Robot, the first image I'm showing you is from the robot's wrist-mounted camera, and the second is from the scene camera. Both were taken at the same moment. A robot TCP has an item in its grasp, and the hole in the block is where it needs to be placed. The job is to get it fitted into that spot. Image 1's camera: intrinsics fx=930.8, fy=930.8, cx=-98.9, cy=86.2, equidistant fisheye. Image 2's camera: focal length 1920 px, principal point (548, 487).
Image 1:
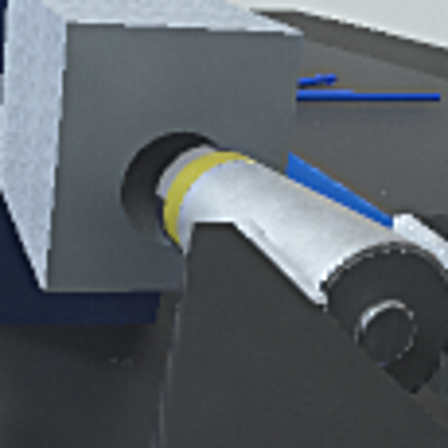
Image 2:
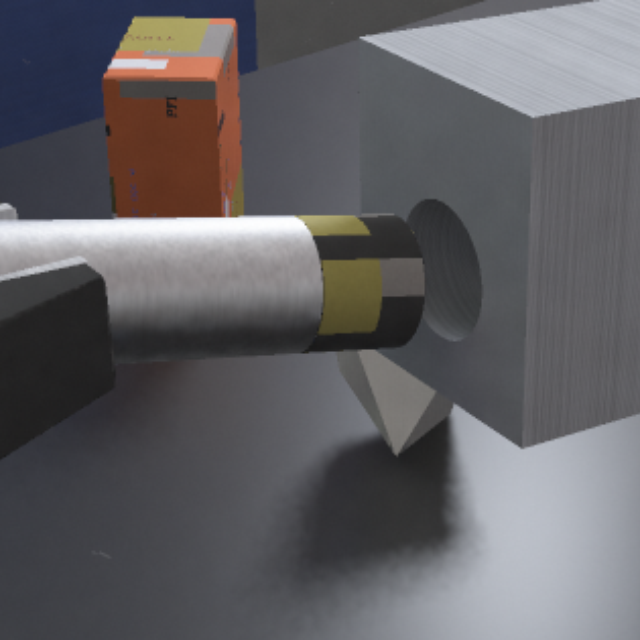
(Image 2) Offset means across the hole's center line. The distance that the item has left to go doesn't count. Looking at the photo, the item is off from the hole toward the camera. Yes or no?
Yes
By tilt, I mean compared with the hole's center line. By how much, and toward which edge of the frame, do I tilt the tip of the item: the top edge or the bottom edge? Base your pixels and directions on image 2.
10° toward the top edge
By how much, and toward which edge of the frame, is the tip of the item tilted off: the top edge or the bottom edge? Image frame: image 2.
10° toward the bottom edge
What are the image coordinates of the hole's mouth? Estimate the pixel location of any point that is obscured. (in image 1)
(177, 188)
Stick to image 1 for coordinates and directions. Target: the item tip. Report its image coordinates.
(208, 200)
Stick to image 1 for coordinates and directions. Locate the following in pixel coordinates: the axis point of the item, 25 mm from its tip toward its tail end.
(257, 236)
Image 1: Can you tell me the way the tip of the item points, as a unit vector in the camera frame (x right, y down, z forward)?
[0.04, -0.08, 1.00]
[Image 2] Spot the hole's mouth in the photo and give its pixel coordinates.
(441, 270)
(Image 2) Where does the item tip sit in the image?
(395, 281)
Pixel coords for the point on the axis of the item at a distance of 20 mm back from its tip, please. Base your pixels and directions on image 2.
(261, 286)
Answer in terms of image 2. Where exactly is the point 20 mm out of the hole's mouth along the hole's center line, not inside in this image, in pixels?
(318, 299)
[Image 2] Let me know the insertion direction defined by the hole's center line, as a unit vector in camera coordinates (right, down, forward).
[0.81, -0.26, 0.53]
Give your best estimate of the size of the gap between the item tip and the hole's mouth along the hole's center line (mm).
9.1
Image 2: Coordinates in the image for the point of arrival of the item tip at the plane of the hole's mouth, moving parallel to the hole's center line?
(450, 268)
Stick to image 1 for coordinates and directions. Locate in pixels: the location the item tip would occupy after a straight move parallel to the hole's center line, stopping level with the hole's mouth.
(190, 182)
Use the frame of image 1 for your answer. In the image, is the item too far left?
No
